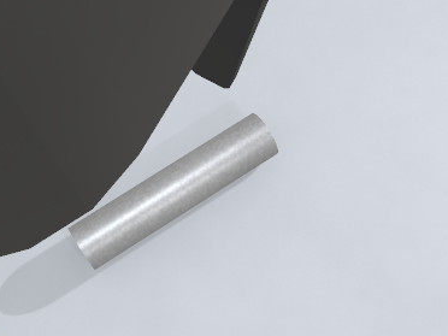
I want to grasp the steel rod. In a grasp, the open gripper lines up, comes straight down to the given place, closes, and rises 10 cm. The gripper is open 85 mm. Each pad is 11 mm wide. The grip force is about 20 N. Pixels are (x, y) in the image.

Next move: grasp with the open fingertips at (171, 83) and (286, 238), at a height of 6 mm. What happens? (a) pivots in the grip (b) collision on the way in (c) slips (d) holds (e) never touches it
d
